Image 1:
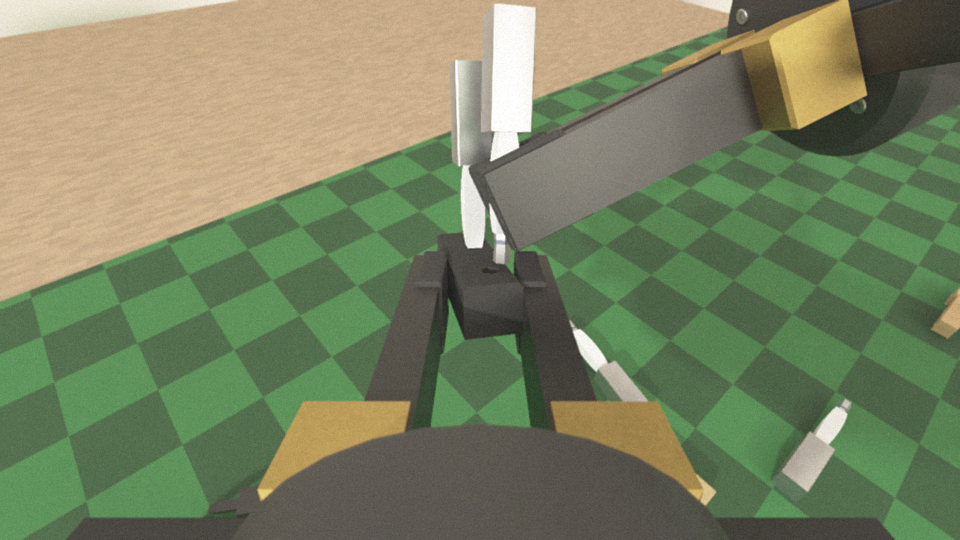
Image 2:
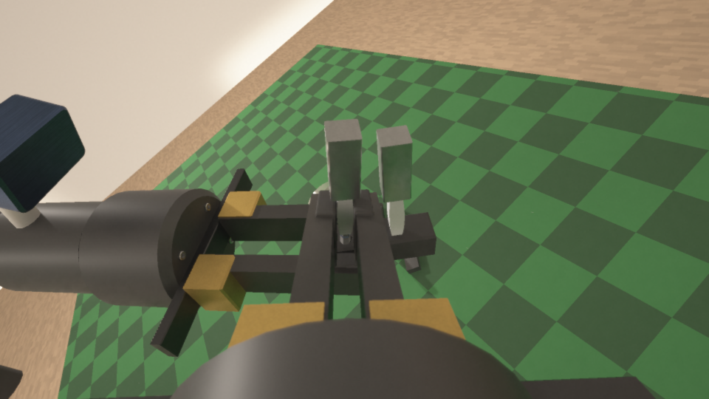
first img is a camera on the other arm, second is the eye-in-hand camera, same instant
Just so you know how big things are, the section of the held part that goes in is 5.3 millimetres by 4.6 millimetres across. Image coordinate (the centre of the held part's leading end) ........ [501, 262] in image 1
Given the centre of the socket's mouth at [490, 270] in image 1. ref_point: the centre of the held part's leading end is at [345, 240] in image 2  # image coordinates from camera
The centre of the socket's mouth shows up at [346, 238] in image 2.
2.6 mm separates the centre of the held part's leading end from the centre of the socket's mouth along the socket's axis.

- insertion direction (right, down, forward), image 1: [0.01, 0.94, 0.34]

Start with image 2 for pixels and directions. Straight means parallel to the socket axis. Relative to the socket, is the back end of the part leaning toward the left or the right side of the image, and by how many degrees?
Toward the right side, 6 degrees

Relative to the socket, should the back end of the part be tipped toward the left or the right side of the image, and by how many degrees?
Toward the left side, 6 degrees
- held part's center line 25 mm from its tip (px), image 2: [344, 209]
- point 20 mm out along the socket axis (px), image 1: [490, 206]

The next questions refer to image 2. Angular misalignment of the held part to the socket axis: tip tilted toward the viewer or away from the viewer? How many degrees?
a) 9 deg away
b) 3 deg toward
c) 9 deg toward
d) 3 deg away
d

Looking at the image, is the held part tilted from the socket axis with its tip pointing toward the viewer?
no

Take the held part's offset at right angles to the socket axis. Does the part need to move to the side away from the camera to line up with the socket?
Yes
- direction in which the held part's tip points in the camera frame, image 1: [-0.02, 0.97, 0.23]
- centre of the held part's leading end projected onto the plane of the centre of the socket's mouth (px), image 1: [501, 270]
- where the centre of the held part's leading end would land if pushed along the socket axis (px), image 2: [345, 243]

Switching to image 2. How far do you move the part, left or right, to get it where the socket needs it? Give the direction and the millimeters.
1.1 mm right

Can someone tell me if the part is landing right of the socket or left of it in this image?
It's landing left of it.
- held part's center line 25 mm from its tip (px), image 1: [504, 179]
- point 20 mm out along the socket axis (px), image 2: [342, 213]

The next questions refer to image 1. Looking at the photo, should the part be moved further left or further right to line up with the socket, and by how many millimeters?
Further left, 3.5 mm

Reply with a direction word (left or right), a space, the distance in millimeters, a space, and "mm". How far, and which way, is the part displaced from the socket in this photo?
right 3.5 mm
